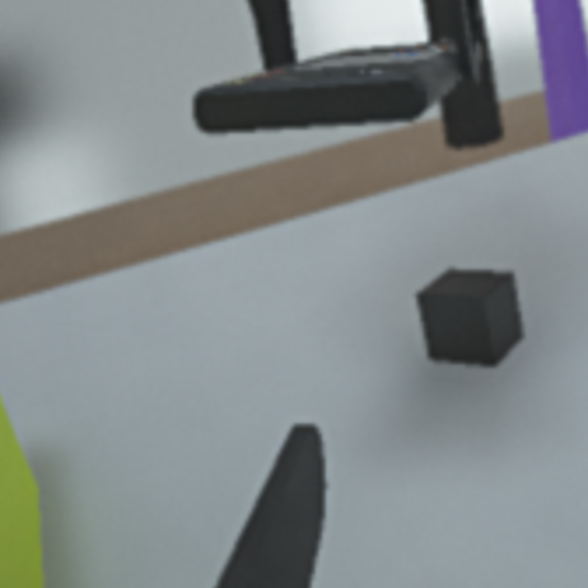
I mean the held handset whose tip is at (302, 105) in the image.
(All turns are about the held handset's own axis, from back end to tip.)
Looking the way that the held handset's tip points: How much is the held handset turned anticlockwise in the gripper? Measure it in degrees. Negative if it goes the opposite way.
5

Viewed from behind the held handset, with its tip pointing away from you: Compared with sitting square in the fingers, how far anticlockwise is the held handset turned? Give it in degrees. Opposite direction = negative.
5
